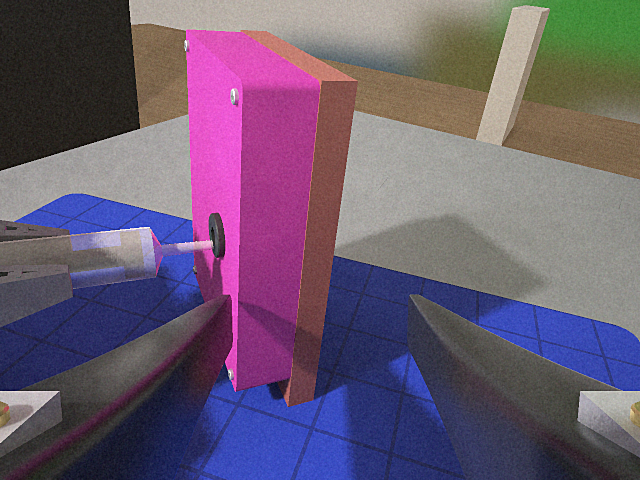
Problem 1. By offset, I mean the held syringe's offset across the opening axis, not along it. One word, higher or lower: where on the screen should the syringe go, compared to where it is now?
higher
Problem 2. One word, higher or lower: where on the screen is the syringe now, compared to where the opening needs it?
lower
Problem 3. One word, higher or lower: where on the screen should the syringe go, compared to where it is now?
higher
